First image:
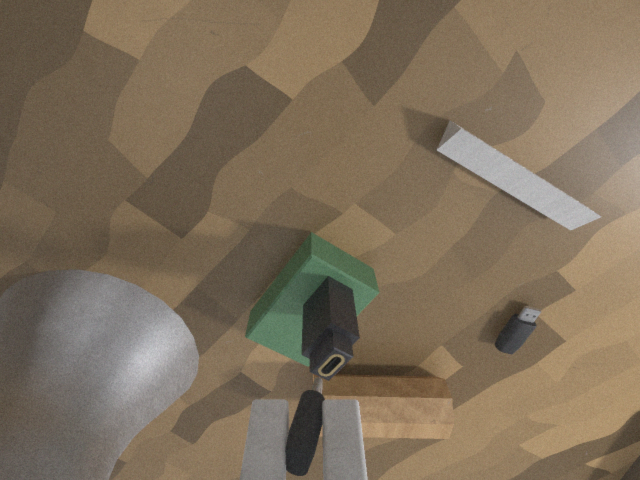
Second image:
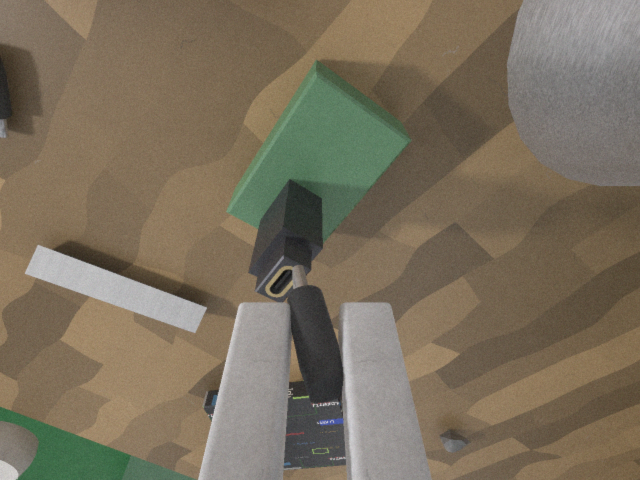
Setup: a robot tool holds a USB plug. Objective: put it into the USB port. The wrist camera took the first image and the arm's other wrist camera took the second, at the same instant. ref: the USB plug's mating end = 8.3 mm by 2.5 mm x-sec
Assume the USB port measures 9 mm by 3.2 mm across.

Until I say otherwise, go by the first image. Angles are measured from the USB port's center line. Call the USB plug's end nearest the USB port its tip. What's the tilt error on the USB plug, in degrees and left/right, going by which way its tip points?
13° right
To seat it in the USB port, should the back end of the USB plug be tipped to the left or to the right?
right
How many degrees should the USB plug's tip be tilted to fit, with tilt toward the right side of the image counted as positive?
-13°
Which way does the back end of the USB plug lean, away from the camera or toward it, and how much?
Toward the camera, 9 degrees.
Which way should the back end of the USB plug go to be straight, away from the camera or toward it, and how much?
Away from the camera, 9 degrees.
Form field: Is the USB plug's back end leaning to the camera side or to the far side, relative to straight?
The back end leans 9° to the camera side.
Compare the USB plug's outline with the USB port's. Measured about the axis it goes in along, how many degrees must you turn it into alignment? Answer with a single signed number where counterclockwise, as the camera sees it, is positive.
-34 degrees
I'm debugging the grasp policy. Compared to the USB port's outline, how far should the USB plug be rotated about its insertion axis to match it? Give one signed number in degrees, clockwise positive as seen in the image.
34°
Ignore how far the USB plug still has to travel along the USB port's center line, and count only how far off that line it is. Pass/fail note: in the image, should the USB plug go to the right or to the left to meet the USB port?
To the right
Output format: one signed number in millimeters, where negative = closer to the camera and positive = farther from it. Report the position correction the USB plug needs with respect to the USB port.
-4.9
